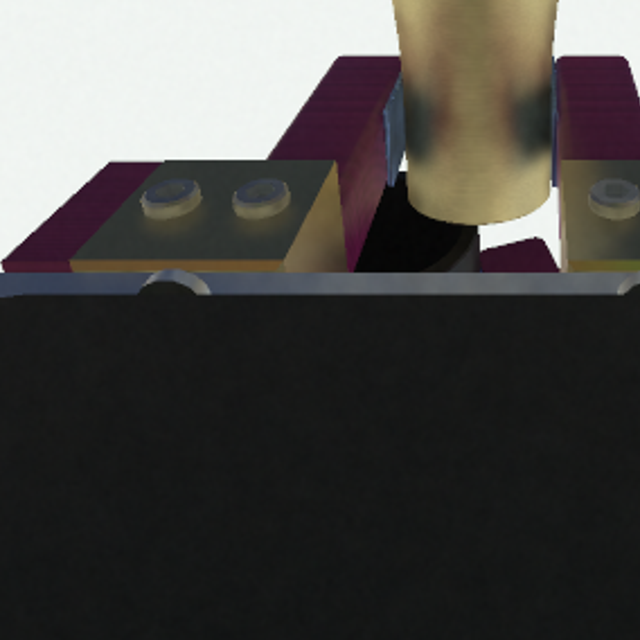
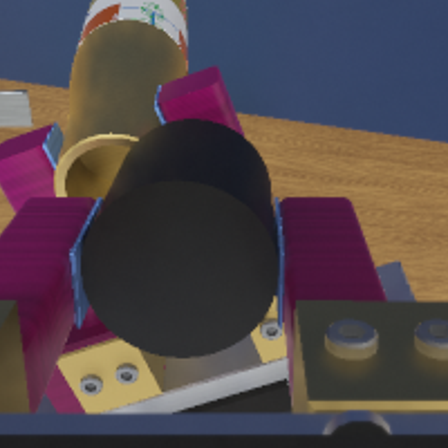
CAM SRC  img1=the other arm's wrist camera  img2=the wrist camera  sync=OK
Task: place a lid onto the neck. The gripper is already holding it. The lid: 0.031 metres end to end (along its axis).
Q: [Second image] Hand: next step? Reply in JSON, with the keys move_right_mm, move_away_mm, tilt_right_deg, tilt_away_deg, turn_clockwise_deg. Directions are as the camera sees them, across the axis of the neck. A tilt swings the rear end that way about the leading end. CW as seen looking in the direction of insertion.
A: {"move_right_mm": -13.9, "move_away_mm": 2.0, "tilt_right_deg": 6, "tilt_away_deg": 12, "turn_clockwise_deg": 0}
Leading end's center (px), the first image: [387, 225]
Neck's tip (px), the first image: [479, 193]
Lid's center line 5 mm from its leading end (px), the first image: [390, 251]
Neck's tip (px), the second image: [115, 188]
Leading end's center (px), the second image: [194, 192]
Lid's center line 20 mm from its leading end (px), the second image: [185, 240]
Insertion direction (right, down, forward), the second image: [-0.08, -0.54, 0.84]
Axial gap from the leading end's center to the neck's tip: 3.2 mm
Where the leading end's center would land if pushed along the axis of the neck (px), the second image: [194, 182]
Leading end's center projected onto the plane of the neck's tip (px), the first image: [386, 205]
